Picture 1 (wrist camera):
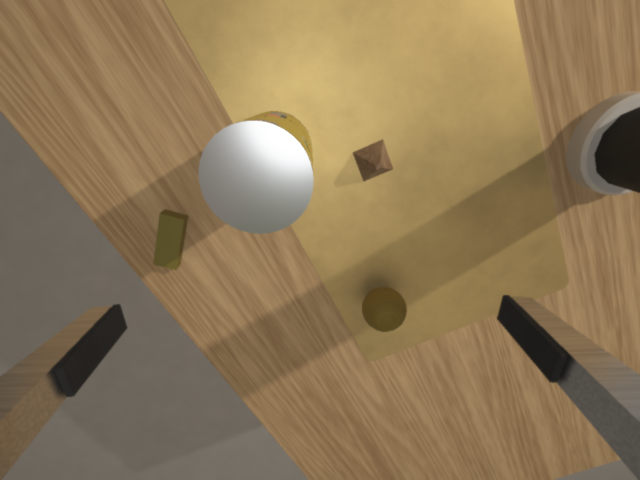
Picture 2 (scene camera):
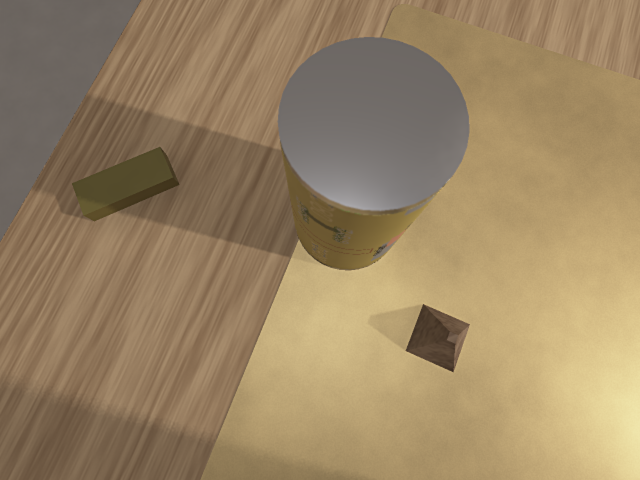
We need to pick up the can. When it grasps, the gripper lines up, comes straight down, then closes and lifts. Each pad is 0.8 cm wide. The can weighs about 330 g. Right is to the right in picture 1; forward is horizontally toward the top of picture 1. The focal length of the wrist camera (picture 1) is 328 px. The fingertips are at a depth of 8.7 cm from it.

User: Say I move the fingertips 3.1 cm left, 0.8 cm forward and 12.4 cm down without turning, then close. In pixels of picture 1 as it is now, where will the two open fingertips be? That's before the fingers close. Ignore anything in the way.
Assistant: [175, 177] and [342, 175]

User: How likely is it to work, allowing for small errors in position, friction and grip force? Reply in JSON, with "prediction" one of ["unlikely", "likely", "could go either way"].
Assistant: {"prediction": "likely"}

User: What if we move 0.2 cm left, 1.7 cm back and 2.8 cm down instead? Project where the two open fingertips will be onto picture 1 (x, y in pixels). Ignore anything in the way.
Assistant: [171, 306] and [444, 299]

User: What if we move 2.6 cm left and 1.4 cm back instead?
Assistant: [41, 359] and [397, 349]
